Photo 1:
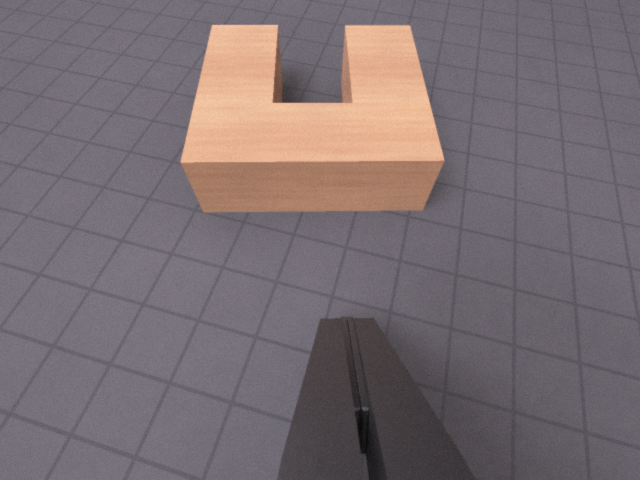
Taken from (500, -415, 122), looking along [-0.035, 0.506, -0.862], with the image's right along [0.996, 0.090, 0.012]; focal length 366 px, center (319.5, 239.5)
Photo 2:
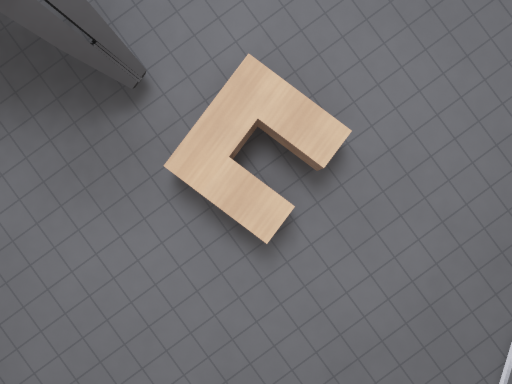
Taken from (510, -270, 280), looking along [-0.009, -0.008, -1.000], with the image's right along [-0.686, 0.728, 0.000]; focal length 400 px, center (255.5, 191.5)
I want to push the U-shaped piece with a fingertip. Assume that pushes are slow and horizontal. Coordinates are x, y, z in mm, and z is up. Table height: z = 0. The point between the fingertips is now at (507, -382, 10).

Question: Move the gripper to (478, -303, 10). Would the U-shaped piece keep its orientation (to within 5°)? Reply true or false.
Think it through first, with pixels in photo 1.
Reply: The push goes from (346, 334) to (288, 143).
In photo 1, it goes mostly up.
The center of mass is at (312, 120). Projected to the push's height, it's at (312, 128).
The push's line passes left of the center of mass.
Pushing up, left of the center of mass, turns it clockwise.
Answer: false
